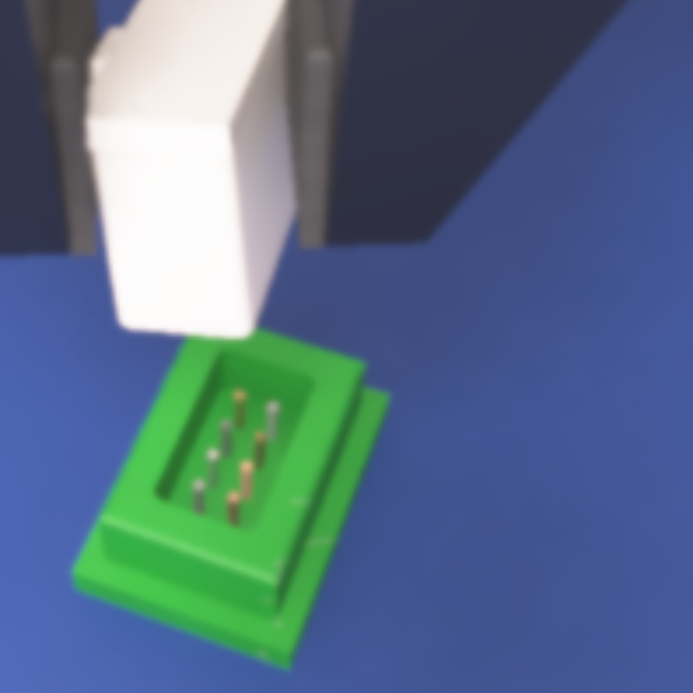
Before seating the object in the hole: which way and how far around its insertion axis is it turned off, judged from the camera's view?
counterclockwise 8°
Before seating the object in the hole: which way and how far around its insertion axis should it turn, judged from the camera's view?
clockwise 8°
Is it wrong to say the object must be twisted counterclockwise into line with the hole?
Yes
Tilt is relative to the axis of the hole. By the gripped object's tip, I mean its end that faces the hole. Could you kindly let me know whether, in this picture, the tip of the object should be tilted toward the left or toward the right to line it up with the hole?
The tip should be tilted toward the left.
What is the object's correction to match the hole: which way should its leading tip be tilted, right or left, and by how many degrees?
Left, 5 degrees
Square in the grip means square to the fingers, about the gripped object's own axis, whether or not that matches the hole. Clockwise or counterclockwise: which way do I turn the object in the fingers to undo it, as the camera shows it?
counterclockwise
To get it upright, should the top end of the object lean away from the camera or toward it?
toward
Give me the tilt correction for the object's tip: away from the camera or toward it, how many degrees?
Away from the camera, 16°
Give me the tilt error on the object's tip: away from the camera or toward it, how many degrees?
Toward the camera, 16°
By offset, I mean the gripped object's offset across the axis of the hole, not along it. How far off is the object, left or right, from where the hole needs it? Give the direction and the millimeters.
1.5 mm left
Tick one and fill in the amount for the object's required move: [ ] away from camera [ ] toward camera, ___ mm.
Away from camera, 4.1 mm
